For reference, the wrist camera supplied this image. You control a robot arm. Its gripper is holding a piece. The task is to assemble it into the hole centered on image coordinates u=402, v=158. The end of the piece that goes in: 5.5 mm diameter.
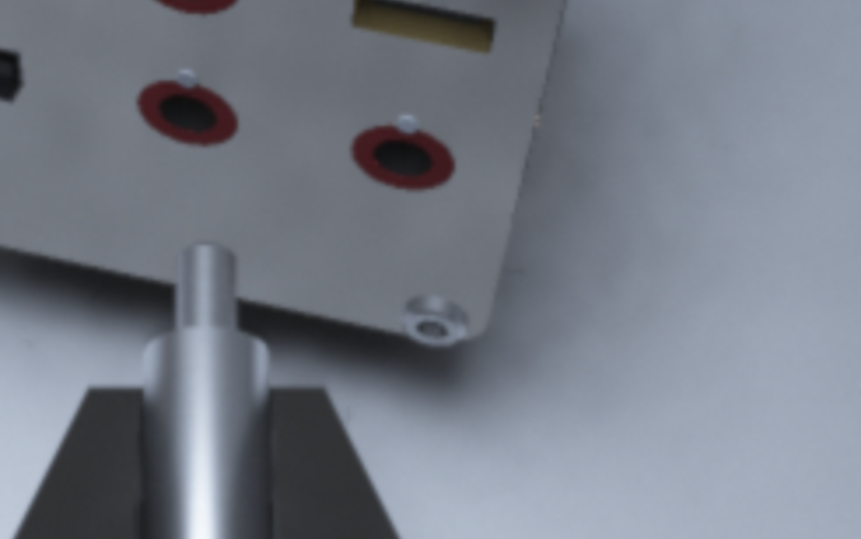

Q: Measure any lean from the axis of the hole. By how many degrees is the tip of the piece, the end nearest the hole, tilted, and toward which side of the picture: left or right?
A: 14° to the left

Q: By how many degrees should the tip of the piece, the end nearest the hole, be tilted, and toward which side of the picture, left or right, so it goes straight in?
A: 14° to the right

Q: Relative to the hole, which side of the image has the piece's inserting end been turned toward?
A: Left

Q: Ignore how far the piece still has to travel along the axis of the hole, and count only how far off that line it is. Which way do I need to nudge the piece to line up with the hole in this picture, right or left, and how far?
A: Right, 15.3 mm
